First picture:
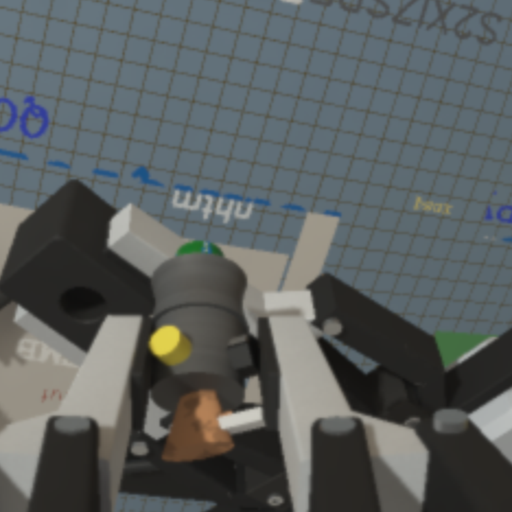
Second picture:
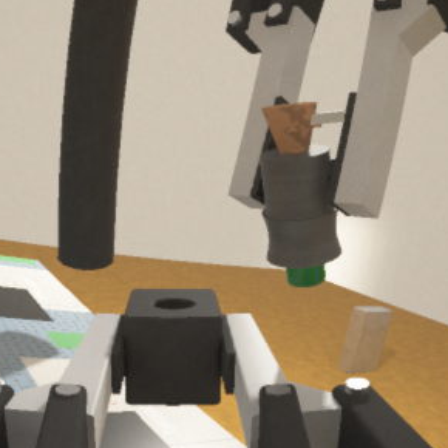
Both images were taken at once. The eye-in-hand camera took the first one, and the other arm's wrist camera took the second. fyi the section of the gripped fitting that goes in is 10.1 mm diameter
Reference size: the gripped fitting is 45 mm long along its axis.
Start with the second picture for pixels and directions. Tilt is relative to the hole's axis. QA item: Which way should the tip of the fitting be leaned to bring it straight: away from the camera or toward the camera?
The tip should be leaned 10° toward the camera.

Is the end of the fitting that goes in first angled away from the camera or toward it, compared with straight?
away

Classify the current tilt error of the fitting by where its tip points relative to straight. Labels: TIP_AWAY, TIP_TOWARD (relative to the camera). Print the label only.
TIP_AWAY

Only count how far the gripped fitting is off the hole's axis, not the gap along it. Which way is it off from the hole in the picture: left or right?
Right

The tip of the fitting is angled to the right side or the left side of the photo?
It is angled to the right side.

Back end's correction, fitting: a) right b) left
a
